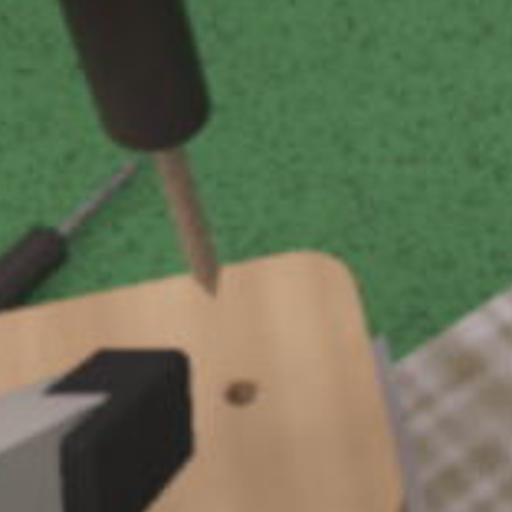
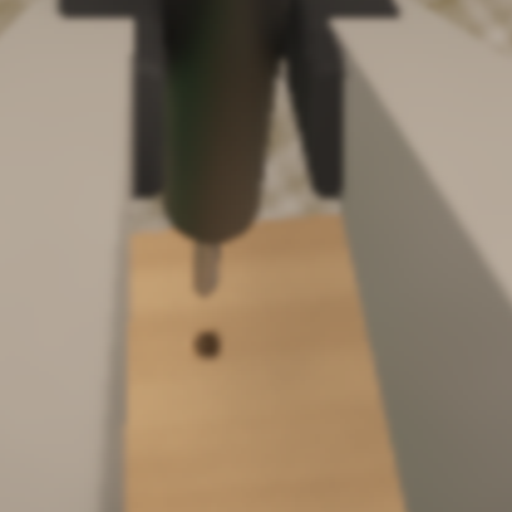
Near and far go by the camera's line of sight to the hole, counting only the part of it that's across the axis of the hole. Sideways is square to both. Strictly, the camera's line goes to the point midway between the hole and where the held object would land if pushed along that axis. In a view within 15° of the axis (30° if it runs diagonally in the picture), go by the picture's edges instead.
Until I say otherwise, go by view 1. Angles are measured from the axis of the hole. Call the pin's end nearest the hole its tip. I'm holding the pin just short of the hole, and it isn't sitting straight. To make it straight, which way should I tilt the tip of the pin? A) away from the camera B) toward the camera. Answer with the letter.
B
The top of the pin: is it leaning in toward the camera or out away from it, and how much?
In toward the camera, 2 degrees
